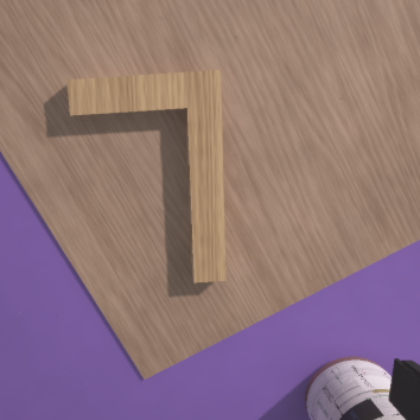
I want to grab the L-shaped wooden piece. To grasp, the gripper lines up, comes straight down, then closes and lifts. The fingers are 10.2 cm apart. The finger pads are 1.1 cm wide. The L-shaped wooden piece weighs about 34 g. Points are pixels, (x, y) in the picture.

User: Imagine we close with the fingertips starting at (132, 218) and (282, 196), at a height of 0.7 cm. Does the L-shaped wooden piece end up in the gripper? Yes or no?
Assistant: Yes
